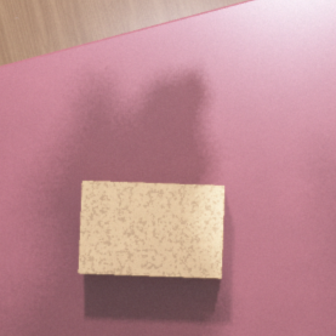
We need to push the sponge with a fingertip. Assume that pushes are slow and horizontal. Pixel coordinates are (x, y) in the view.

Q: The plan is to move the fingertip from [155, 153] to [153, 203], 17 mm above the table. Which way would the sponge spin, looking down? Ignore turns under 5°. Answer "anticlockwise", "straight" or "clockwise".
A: straight
